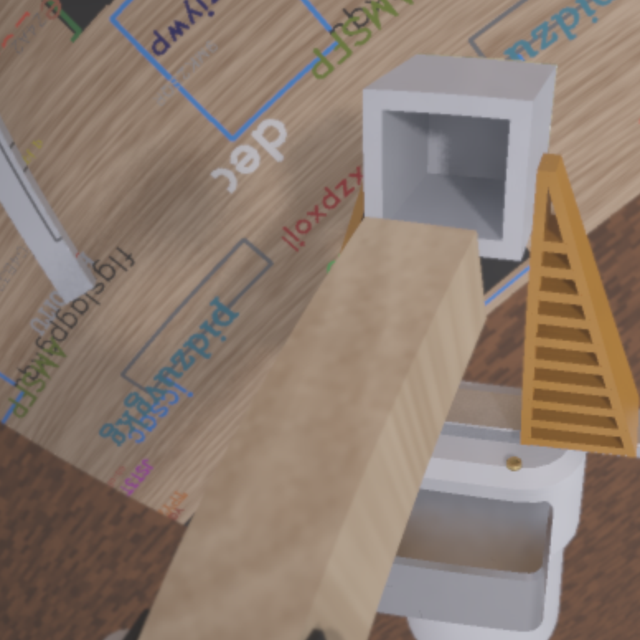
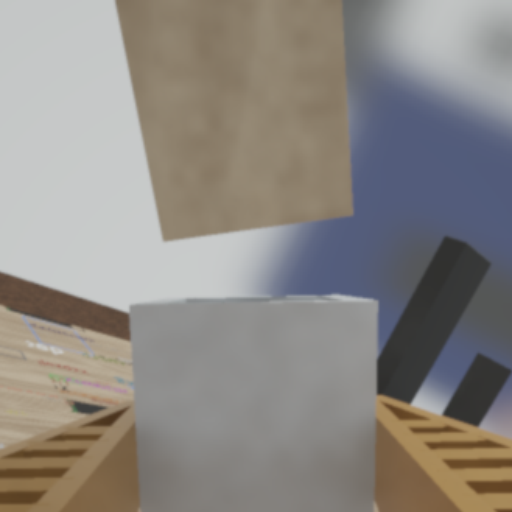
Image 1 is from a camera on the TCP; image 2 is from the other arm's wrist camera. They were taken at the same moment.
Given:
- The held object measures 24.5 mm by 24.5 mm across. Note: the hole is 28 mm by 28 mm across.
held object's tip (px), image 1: (427, 268)
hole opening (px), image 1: (442, 176)
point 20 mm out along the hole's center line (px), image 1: (416, 211)
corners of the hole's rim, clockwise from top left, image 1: (382, 109), (510, 119), (502, 241), (383, 229)
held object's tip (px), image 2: (252, 214)
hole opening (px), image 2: (253, 299)
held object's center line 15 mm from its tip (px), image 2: (238, 102)
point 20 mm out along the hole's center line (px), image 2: (251, 183)
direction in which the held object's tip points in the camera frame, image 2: [0.12, 0.90, 0.42]
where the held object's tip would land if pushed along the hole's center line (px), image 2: (254, 302)
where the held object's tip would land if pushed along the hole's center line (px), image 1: (442, 242)
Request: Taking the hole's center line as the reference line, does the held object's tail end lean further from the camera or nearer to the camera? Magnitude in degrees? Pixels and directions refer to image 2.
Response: nearer, 15 degrees
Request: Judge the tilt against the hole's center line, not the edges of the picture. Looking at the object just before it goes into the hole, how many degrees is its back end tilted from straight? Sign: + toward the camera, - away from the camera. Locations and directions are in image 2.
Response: +15°
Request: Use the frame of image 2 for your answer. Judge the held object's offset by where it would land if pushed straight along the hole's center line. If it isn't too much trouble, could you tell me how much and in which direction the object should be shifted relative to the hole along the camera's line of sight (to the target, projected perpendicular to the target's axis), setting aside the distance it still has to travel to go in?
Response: 15.9 mm away from the camera
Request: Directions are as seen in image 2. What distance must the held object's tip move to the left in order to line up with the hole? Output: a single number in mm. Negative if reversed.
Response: 0.1
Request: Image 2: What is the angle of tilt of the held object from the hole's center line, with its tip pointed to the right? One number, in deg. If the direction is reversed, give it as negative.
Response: 6
